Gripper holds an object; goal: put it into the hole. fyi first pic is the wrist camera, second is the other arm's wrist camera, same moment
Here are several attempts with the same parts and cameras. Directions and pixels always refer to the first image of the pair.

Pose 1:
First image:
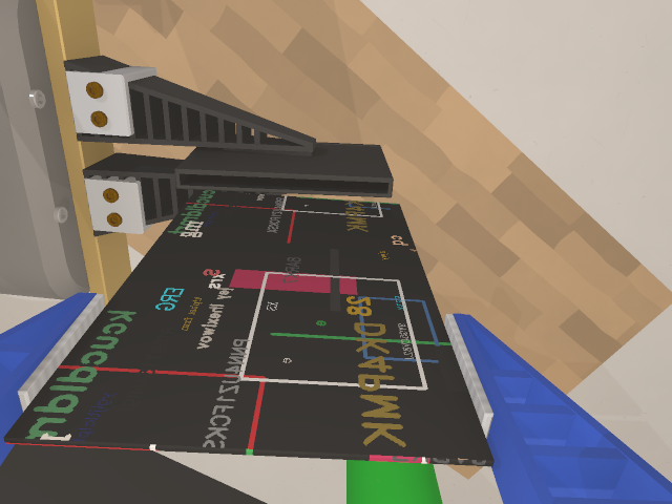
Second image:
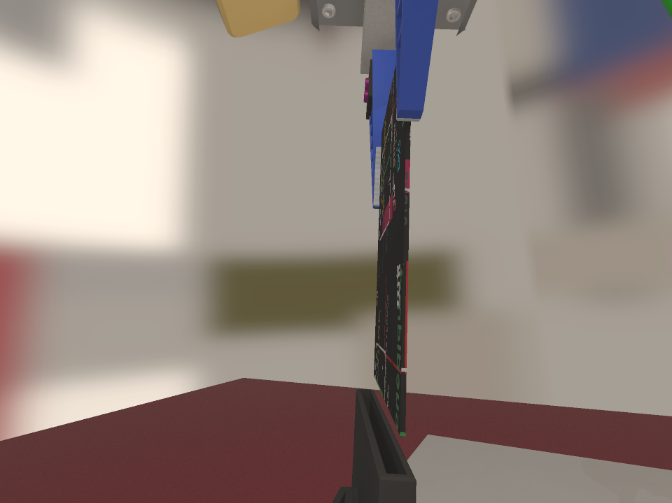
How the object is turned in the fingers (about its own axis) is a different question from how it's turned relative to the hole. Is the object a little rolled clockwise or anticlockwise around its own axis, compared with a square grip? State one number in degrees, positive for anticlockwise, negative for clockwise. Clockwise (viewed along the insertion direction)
0.0
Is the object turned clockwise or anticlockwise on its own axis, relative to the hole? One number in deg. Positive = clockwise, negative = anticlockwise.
1.5
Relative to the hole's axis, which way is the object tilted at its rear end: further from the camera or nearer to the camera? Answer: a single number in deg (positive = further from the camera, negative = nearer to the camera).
-0.3
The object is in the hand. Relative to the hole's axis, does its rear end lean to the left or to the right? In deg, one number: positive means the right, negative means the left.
-0.3

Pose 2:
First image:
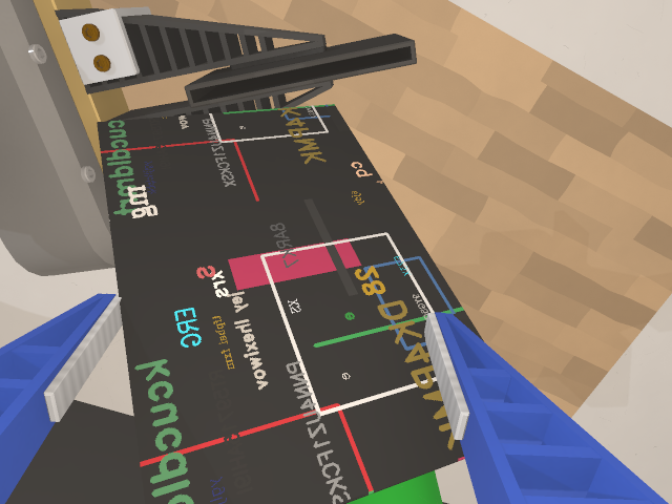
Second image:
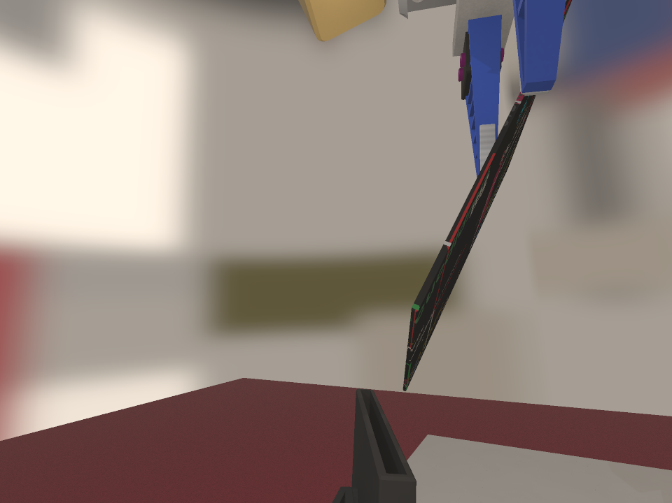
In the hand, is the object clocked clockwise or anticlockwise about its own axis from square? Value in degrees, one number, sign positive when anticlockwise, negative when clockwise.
-4.6
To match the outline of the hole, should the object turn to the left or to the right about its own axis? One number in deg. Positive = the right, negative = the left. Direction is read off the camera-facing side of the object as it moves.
-14.9
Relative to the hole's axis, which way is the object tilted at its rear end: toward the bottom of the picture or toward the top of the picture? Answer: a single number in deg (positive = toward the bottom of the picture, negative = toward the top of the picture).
23.7
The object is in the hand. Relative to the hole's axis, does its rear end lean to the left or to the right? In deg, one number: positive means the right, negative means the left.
19.9
